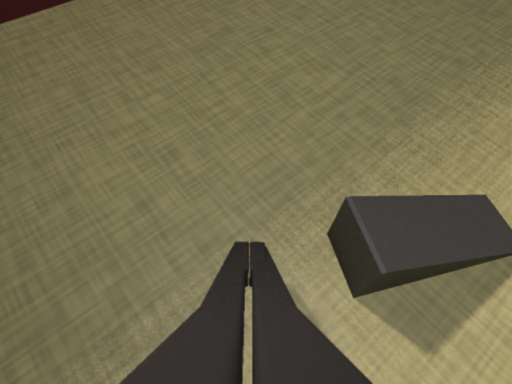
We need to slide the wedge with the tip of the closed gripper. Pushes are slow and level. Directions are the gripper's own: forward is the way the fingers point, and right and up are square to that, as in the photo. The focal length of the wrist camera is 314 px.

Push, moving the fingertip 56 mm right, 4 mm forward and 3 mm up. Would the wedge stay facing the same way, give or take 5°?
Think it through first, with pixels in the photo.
The push goes from (249, 249) to (387, 239).
In the photo, it goes mostly right.
The center of mass is at (412, 238). Projected to the push's height, it's at (416, 234).
The push's line passes through the center of mass.
Pushing right, through the center of mass, slides it with almost no turn.
Answer: Yes
